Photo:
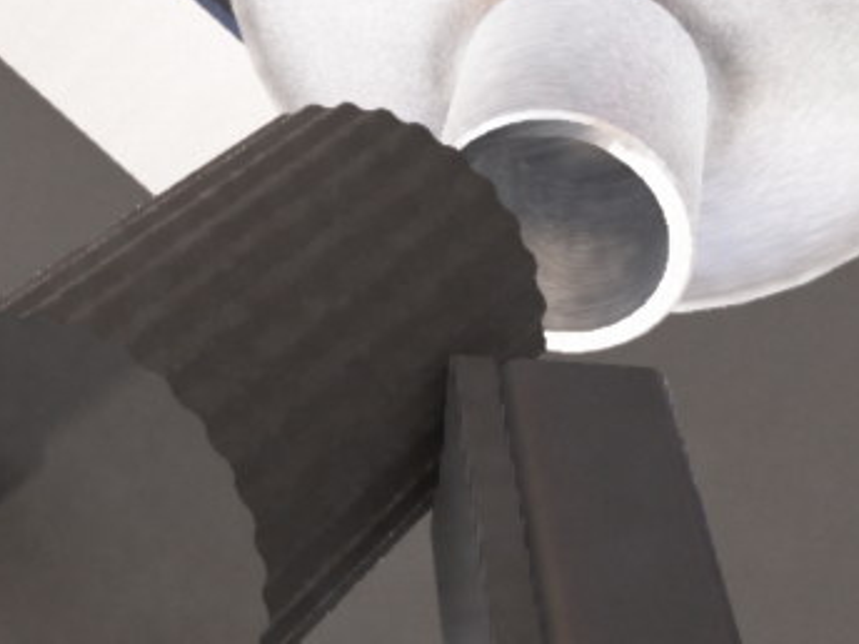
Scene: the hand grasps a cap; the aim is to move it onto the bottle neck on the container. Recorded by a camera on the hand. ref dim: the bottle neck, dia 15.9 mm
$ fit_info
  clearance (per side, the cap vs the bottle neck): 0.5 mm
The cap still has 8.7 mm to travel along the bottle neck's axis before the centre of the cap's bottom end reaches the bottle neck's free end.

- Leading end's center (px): [373, 283]
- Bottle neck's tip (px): [556, 235]
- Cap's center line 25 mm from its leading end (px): [118, 492]
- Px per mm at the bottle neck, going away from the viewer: 14.9
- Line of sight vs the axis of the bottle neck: 31 degrees
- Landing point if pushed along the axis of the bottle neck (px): [397, 205]
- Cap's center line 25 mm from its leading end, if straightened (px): [282, 572]
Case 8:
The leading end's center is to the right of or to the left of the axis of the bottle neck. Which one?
Left
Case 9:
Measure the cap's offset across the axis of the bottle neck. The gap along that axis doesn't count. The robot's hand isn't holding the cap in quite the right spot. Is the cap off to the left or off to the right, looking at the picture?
It's off to the left.
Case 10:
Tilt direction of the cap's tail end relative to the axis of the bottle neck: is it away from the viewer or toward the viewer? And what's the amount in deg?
Toward, 1 degree
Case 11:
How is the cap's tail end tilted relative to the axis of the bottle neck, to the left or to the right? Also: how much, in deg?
Left, 20 degrees
